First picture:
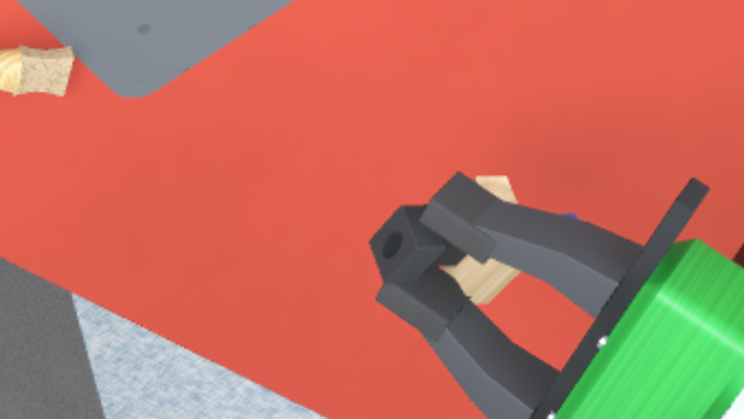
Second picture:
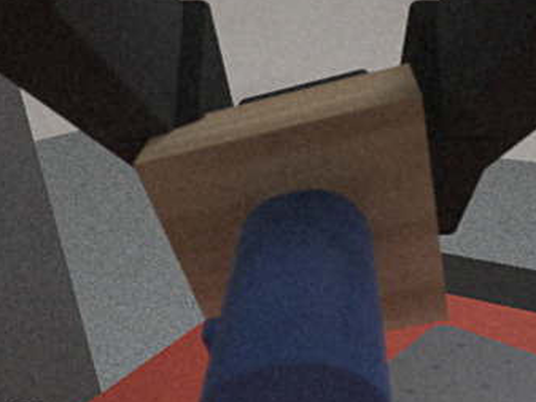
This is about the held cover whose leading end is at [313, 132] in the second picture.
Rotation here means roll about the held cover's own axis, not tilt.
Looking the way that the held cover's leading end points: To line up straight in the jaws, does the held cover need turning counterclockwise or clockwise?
clockwise
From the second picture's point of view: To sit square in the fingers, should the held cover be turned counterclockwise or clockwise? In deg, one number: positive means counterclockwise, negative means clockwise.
-13
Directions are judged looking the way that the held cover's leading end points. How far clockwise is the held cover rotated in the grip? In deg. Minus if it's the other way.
-13
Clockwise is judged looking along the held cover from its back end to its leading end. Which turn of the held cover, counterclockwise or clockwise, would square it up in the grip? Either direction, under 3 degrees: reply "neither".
clockwise
